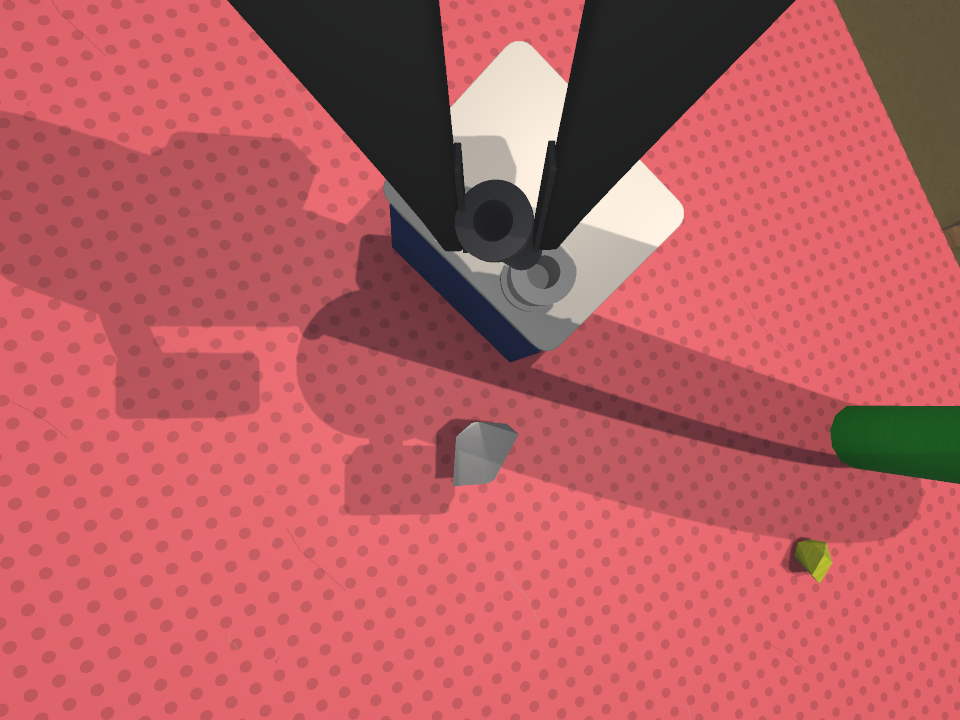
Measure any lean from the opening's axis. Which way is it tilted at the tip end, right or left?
right
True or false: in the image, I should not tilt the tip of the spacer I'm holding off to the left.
False
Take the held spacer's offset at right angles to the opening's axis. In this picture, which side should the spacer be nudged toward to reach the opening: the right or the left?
It should be nudged toward the right.
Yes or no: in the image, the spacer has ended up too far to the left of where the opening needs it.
Yes
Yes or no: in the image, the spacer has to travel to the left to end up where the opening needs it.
No
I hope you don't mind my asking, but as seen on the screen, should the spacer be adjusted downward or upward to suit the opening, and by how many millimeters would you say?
Downward, 2.5 mm
